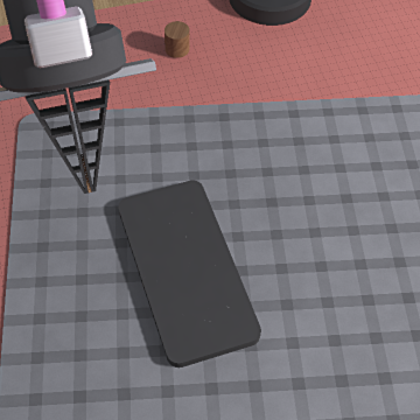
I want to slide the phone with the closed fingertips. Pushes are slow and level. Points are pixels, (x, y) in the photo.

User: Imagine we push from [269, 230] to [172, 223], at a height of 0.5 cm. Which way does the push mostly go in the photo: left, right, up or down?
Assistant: left

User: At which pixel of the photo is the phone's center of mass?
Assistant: [186, 267]

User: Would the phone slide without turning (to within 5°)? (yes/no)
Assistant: no
